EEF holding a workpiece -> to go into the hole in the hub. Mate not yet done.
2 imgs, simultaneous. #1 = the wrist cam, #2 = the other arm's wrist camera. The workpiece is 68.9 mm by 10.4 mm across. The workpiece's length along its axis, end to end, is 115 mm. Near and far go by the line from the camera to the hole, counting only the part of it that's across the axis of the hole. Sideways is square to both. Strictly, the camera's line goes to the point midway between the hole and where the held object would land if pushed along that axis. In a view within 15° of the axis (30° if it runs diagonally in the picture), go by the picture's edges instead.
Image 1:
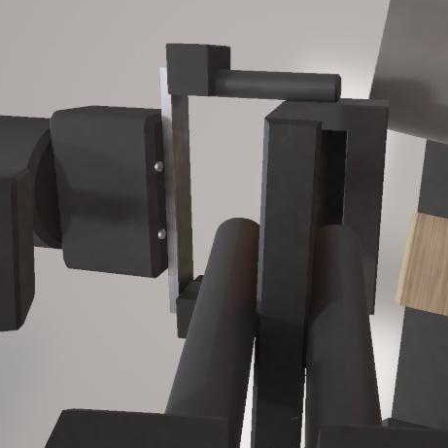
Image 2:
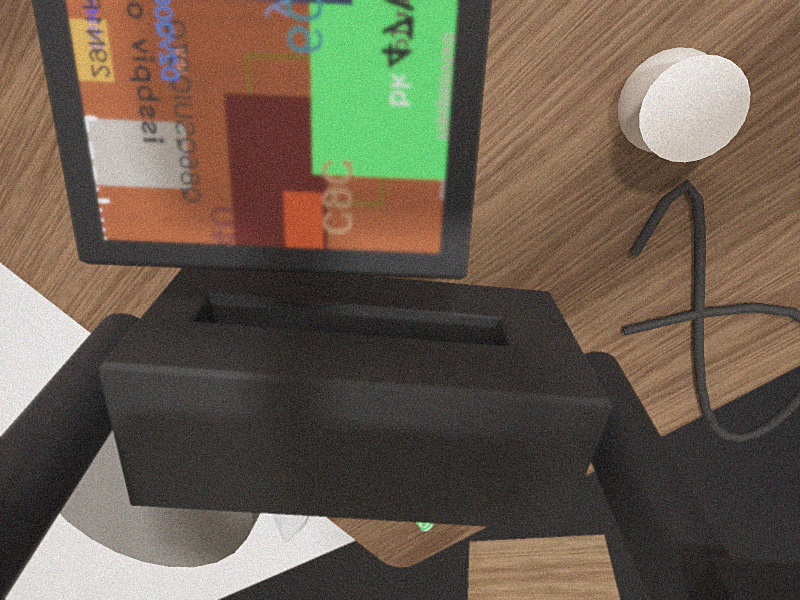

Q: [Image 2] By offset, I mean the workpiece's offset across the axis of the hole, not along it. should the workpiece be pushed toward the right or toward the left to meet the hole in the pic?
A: toward the right
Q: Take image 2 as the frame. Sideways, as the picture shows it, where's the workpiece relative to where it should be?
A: Too far left
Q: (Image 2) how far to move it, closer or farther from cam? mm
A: farther, 12.7 mm
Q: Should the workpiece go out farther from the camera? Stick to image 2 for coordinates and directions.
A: Yes
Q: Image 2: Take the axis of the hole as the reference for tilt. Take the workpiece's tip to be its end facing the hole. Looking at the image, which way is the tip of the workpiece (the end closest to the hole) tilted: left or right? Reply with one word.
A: right
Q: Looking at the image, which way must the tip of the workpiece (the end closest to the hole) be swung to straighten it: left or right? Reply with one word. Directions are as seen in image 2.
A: left
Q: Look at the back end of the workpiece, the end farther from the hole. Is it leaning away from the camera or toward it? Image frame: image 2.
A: Away
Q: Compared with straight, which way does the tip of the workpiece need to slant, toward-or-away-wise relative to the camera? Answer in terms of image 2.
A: Away from the camera
